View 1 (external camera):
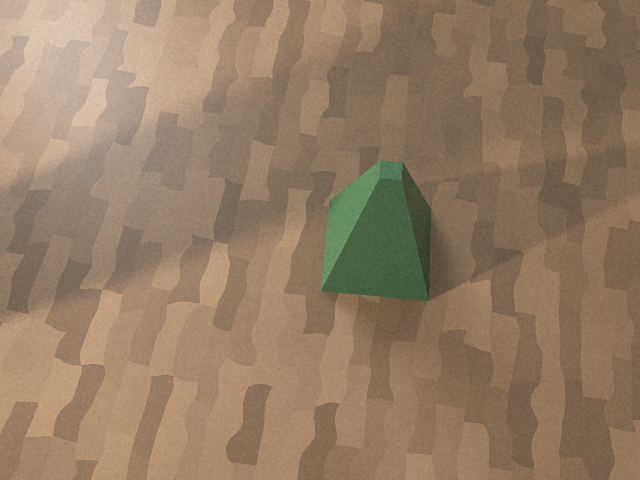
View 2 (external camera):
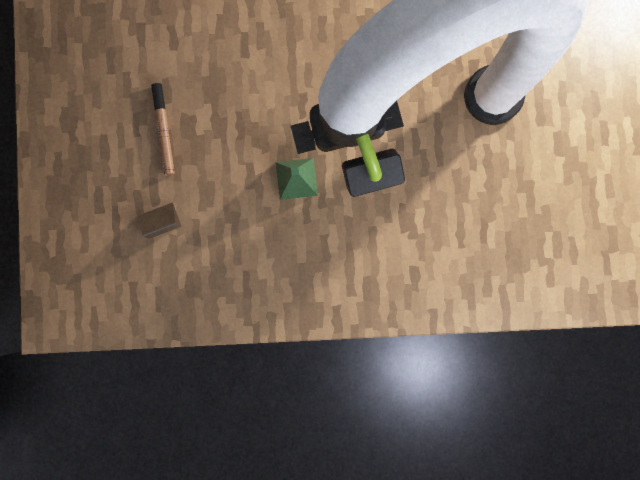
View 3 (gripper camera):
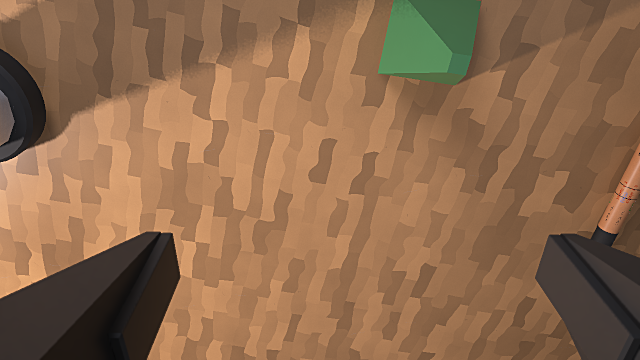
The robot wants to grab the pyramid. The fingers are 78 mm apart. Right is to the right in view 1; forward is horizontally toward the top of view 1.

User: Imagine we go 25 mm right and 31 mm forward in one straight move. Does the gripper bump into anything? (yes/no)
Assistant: no
